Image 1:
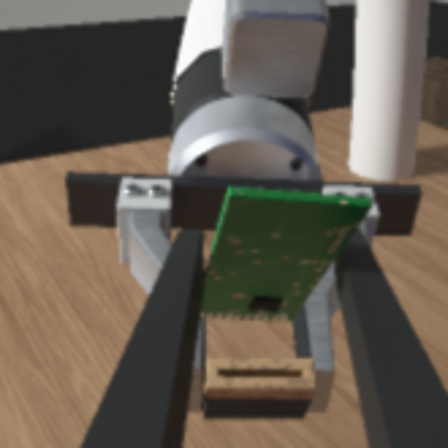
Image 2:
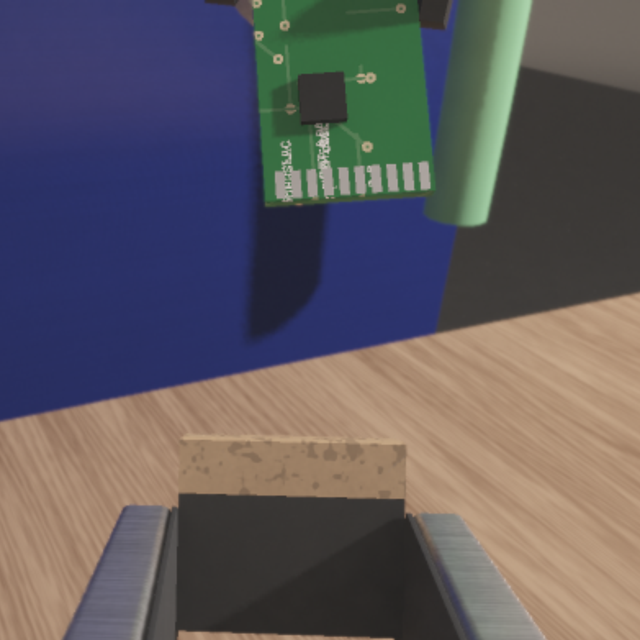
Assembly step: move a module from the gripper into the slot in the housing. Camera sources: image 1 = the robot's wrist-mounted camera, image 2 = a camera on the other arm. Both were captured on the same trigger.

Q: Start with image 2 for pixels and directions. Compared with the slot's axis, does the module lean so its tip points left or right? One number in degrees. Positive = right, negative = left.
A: 5.2
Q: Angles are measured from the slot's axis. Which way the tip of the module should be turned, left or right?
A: It should be turned to the left.
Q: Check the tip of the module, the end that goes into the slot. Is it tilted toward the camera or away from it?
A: Toward the camera
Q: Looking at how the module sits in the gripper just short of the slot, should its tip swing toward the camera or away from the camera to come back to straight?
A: Its tip should swing 8.1° away from the camera.
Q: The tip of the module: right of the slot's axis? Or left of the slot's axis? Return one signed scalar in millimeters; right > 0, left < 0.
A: 7
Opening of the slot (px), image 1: (261, 372)
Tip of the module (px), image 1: (243, 316)
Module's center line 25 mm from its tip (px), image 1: (262, 276)
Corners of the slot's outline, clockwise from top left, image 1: (218, 368), (303, 369), (304, 377), (218, 376)
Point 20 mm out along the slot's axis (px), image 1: (269, 340)
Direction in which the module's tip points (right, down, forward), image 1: [-0.18, 0.44, 0.88]
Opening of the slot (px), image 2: (290, 437)
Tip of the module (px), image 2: (349, 199)
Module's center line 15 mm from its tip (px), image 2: (340, 88)
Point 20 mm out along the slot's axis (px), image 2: (293, 280)
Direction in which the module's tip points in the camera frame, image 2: [0.05, 0.99, -0.15]
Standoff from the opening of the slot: 30 mm
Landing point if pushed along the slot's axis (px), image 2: (344, 438)
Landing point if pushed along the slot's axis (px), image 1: (234, 369)
